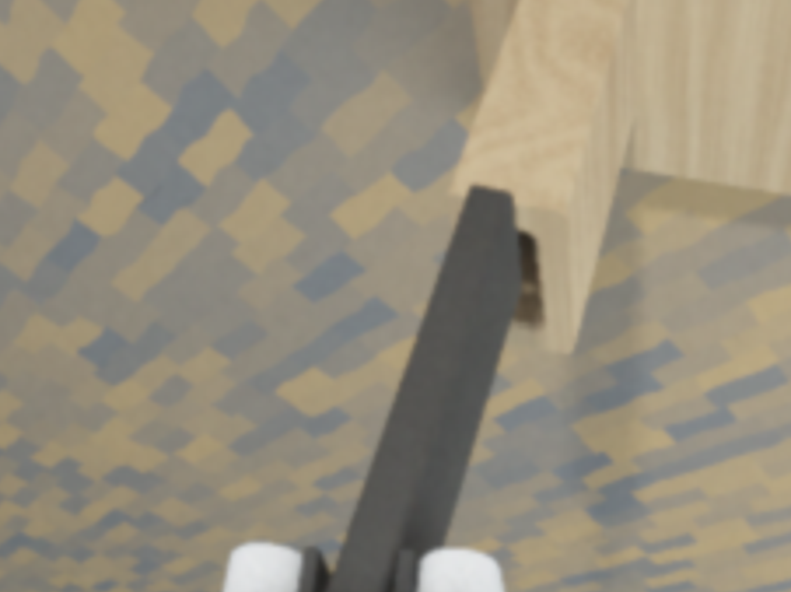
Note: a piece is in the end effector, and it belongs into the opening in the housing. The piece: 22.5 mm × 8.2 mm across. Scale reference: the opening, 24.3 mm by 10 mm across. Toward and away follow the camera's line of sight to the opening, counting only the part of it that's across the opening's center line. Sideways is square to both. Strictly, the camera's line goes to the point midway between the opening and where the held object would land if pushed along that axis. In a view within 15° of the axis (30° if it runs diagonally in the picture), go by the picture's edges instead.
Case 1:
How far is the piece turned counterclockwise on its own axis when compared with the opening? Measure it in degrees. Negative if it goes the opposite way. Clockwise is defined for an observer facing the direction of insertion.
-2
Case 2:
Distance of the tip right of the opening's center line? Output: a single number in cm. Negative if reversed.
-0.55
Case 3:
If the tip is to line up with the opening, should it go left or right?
right
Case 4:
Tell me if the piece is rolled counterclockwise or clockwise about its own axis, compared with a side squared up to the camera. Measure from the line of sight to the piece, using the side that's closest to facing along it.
counterclockwise
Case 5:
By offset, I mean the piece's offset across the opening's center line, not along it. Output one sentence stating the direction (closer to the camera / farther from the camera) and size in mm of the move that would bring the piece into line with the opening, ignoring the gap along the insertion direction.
Move it 14.8 mm farther from the camera.
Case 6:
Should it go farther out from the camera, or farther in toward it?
Farther out from the camera, 14.8 mm.
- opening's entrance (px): (515, 281)
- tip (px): (497, 239)
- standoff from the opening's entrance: 0.65 cm
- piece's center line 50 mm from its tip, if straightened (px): (425, 458)
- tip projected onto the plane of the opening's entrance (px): (505, 214)
